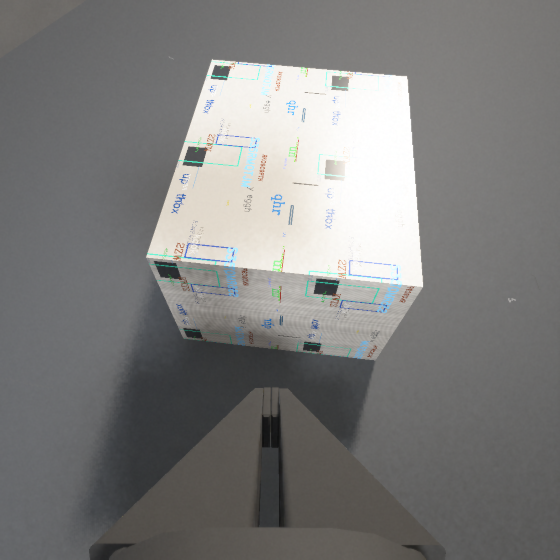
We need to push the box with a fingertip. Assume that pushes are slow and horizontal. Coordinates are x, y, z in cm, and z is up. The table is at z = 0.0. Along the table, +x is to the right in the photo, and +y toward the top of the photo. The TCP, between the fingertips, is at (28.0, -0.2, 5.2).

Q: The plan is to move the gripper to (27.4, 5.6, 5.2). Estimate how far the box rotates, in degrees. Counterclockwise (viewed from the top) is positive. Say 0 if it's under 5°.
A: -6
